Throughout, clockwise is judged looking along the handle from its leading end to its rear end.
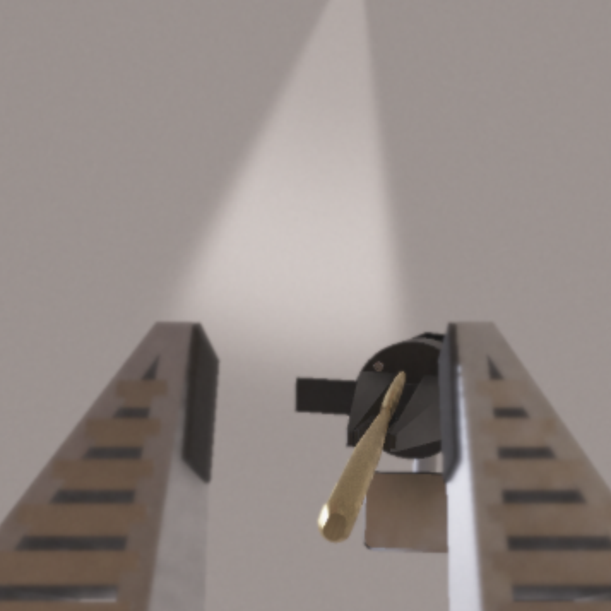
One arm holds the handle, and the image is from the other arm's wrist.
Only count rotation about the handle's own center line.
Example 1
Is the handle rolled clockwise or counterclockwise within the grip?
Clockwise

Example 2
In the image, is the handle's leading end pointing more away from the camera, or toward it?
Toward
